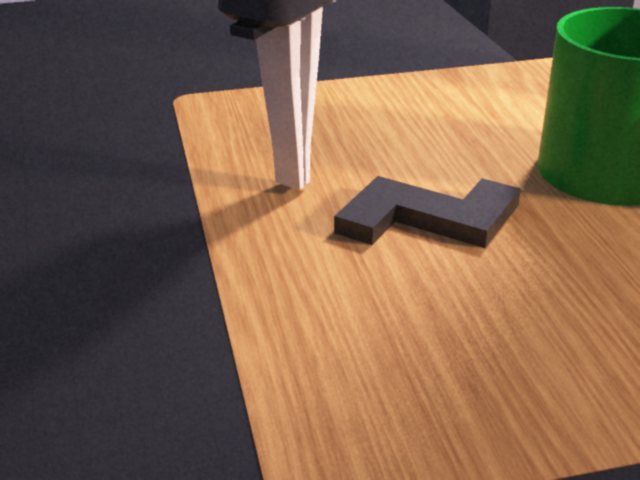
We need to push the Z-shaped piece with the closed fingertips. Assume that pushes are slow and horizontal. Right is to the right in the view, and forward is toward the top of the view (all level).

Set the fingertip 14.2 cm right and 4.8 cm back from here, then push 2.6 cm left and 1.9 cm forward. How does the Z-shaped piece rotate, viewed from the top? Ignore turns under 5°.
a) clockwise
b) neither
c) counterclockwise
c
